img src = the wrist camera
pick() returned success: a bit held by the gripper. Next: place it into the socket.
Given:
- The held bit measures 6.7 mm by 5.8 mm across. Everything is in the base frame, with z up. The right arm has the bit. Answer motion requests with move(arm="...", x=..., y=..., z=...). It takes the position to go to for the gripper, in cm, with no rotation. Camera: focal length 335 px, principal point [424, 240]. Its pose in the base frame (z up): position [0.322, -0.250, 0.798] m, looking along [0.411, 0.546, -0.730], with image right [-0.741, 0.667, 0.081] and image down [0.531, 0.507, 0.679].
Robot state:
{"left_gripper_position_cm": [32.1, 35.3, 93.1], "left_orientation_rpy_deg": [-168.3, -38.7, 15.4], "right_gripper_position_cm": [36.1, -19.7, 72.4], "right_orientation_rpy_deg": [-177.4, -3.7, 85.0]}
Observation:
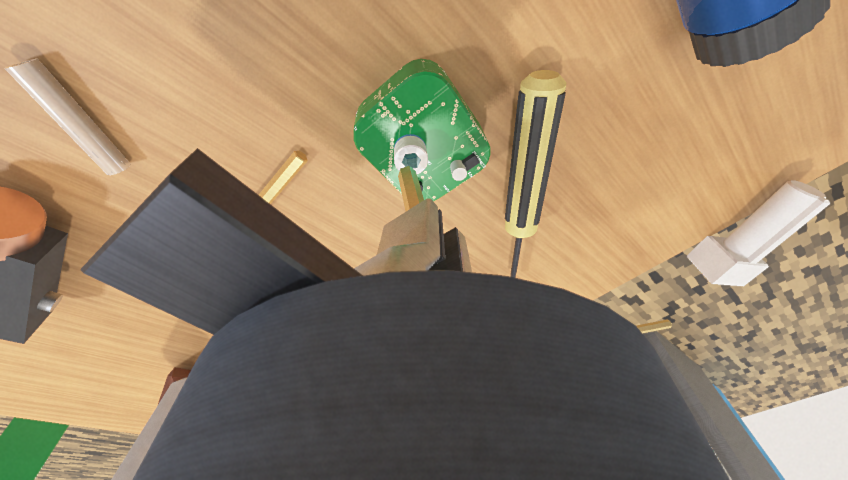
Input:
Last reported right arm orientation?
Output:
[-177.4, -3.7, 85.0]
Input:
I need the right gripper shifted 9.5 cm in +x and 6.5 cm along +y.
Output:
move(arm="right", x=45.6, y=-13.2, z=72.4)
